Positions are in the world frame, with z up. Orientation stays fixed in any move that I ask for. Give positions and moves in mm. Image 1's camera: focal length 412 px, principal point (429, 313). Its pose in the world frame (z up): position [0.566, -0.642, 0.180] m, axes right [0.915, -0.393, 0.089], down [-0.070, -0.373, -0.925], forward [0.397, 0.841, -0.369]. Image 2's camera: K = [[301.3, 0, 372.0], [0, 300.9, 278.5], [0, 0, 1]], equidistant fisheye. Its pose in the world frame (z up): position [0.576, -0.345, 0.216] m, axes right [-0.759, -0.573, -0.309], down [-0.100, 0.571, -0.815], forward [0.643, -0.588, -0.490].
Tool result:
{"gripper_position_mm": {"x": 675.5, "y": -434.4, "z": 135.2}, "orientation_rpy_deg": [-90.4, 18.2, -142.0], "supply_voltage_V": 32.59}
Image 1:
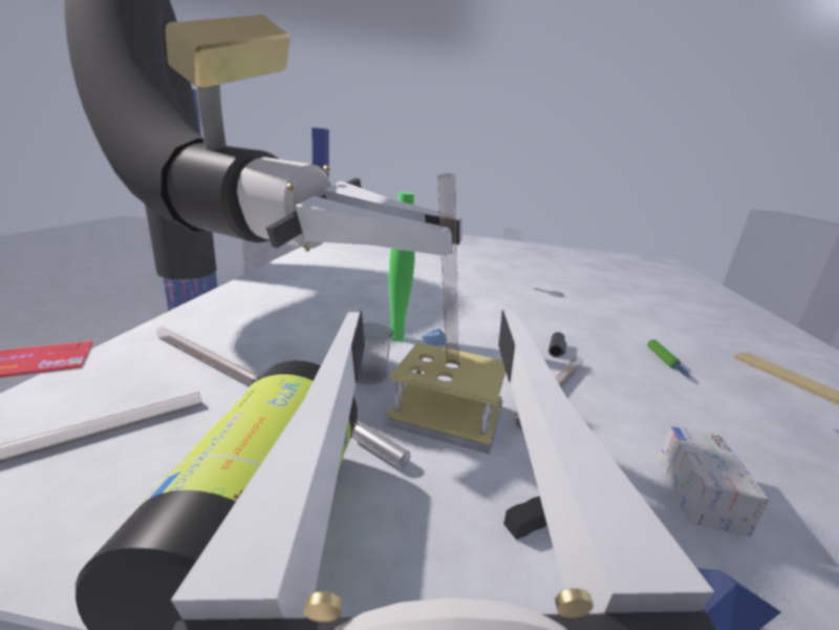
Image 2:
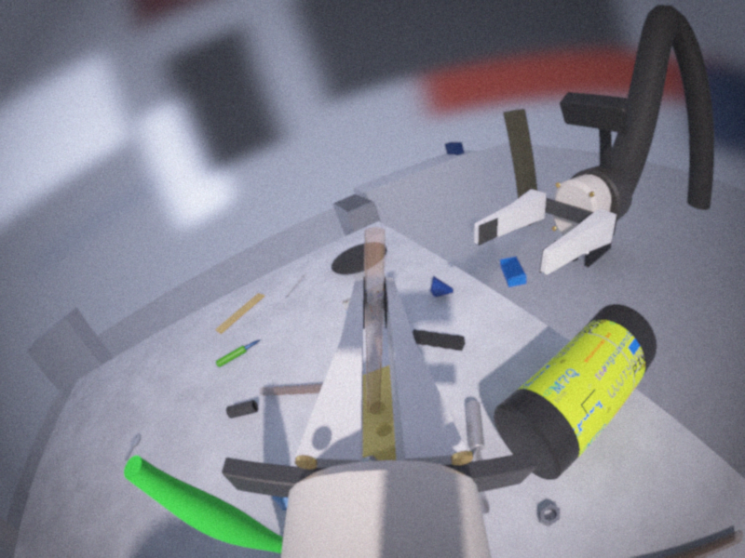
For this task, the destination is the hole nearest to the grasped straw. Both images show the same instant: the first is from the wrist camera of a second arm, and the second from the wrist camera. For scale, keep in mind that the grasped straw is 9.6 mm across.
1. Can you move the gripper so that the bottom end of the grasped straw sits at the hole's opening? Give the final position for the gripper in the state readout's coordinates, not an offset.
{"x": 674.3, "y": -437.0, "z": 133.3}
